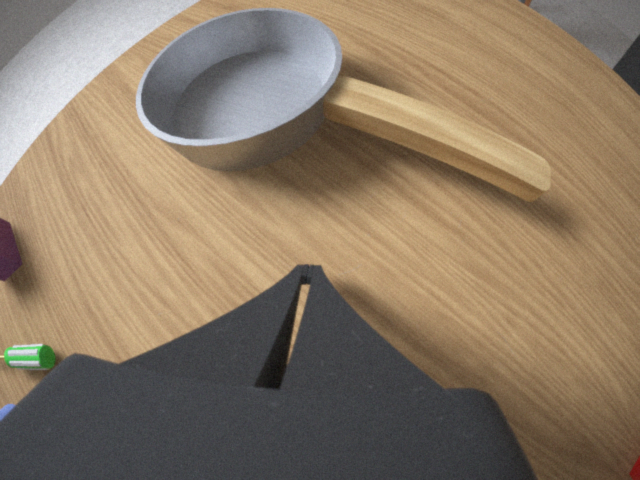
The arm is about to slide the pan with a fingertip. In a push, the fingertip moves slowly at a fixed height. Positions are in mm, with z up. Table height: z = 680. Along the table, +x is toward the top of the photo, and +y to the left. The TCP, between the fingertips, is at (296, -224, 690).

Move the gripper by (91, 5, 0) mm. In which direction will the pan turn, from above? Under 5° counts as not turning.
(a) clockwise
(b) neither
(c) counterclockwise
c

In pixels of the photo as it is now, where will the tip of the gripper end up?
(302, 114)

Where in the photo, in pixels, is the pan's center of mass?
(257, 91)

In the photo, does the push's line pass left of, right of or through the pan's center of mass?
Right of it

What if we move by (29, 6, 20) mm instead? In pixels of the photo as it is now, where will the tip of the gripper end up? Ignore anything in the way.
(292, 192)

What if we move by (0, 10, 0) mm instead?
(286, 267)

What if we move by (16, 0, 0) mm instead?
(309, 235)

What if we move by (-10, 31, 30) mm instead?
(221, 275)
